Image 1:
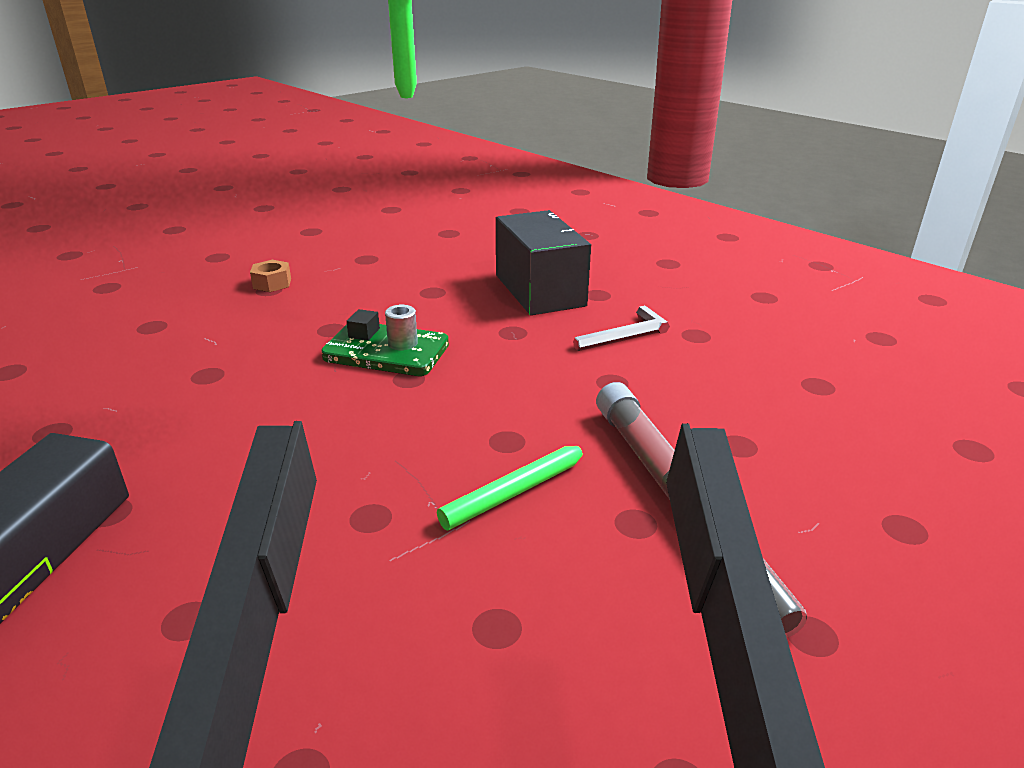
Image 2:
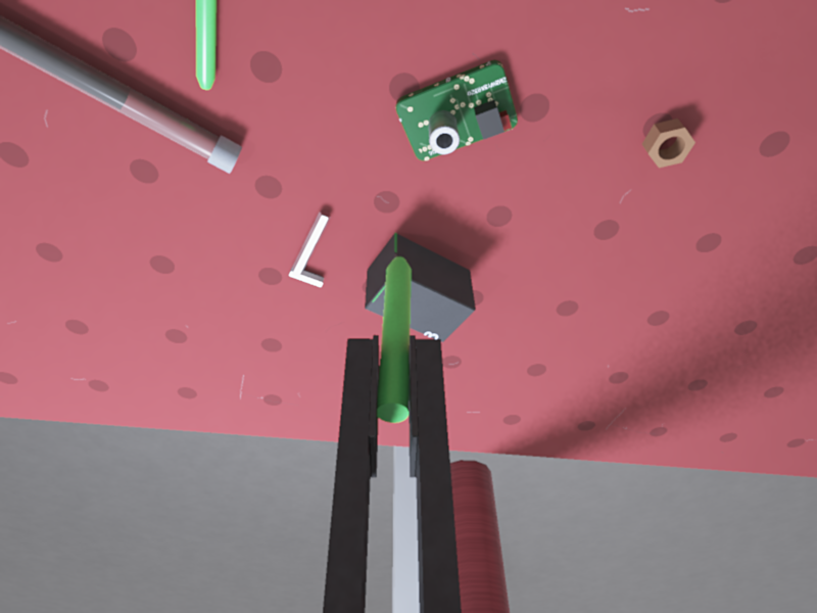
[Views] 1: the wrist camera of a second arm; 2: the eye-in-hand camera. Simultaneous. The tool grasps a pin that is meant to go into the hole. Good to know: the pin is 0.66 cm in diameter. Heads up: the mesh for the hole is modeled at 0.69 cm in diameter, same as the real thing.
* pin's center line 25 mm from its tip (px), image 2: (396, 326)
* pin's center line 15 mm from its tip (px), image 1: (402, 43)
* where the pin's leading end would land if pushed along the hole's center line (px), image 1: (422, 329)
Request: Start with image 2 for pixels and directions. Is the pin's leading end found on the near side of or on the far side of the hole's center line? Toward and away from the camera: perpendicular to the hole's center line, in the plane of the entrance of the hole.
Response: near side
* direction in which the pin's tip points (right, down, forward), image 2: [0.02, -0.67, 0.74]
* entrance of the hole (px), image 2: (444, 140)
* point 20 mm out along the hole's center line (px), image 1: (395, 261)
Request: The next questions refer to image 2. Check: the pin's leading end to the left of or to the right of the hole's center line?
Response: left
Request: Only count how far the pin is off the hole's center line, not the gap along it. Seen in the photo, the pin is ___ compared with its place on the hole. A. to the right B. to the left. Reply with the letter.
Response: B
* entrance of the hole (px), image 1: (400, 310)
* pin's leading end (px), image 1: (406, 96)
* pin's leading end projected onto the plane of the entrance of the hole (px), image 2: (399, 126)
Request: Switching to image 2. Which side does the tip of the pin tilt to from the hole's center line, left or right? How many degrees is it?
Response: right, 1.5°
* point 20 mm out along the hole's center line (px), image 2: (447, 167)
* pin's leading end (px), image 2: (399, 262)
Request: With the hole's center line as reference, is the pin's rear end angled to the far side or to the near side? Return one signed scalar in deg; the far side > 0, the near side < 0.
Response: -2.2
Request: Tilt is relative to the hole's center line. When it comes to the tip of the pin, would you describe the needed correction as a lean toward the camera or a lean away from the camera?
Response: Toward
